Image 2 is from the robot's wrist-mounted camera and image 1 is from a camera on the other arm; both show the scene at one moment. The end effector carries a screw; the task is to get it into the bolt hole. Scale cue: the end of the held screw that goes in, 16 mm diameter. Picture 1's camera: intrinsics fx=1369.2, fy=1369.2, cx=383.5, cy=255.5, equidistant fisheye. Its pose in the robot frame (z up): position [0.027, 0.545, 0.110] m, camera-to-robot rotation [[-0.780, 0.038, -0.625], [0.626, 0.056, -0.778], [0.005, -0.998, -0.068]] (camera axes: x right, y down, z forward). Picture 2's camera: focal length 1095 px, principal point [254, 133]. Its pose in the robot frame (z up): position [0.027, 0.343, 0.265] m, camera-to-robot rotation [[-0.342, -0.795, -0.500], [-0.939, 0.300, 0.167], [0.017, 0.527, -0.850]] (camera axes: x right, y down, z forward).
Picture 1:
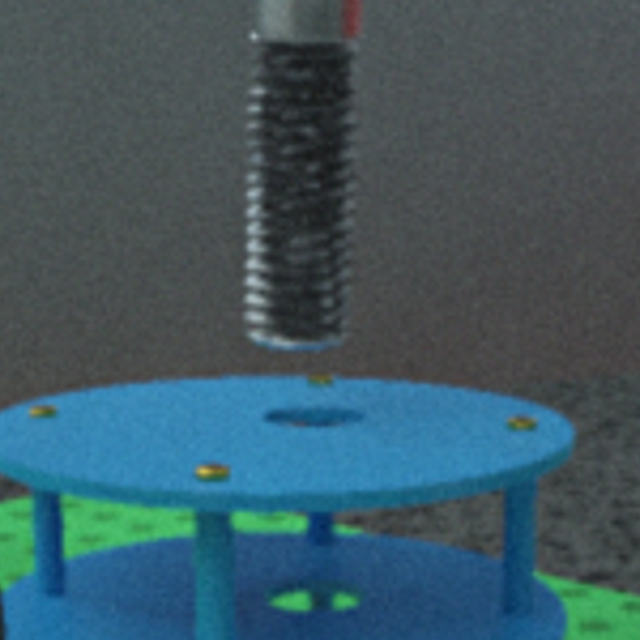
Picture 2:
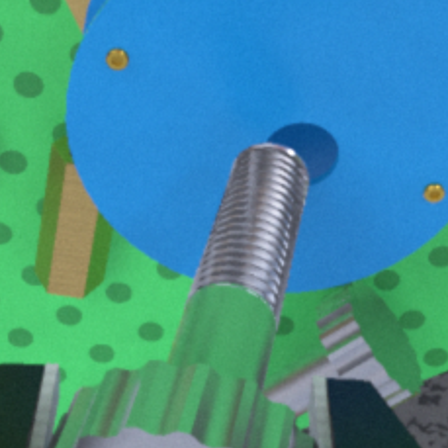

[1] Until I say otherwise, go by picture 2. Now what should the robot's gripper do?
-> Tilt the screw's tail end 10.3° to the right, pivoting on its tip. Move the screw 6.3 mm to the right and 5.0 mm away from the viewer. Then slide it straight in.
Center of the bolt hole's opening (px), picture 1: [313, 416]
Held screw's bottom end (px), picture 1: [297, 334]
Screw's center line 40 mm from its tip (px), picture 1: [305, 67]
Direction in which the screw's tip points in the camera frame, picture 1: [-0.04, 0.97, 0.24]
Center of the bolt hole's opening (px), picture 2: [300, 155]
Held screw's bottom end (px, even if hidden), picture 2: [271, 174]
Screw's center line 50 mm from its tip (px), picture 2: [224, 341]
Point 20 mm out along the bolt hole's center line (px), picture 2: [306, 210]
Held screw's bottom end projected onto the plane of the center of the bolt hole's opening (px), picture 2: [269, 137]
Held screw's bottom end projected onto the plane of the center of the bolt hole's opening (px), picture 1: [297, 425]
